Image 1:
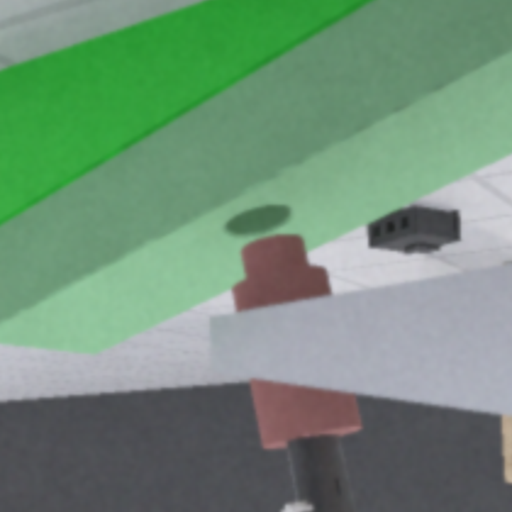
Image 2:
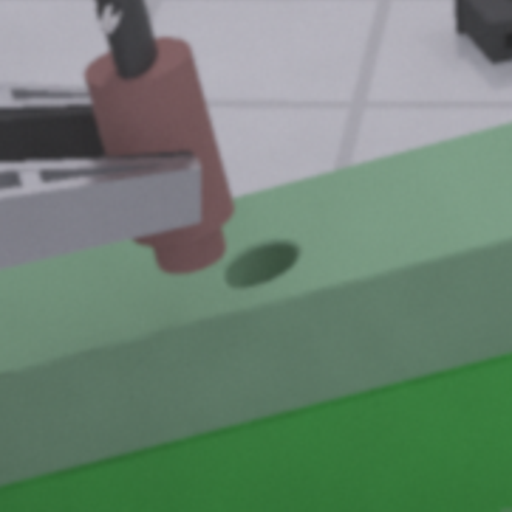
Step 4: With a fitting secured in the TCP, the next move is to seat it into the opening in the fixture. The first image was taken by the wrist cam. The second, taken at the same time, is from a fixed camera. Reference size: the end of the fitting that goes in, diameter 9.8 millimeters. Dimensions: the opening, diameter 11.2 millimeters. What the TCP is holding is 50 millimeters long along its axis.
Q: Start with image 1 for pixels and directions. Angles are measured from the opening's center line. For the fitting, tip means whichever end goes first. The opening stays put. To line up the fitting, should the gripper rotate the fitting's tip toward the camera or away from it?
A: Rotate the tip 5° away from the camera.

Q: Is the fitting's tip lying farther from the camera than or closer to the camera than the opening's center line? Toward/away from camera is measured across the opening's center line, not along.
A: closer

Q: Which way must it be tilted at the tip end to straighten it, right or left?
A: left
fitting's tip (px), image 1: (271, 244)
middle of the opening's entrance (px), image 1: (259, 221)
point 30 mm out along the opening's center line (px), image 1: (305, 395)
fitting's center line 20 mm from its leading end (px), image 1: (298, 372)
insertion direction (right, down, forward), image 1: [-0.24, -0.93, 0.27]
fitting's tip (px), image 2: (192, 257)
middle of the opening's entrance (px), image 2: (260, 263)
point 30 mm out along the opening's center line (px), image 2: (187, 80)
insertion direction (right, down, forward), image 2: [0.31, 0.88, 0.36]
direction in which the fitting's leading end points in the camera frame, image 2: [0.22, 0.92, 0.32]
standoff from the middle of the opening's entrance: 8 mm
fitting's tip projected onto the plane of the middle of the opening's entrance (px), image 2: (212, 307)
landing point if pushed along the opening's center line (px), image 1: (258, 194)
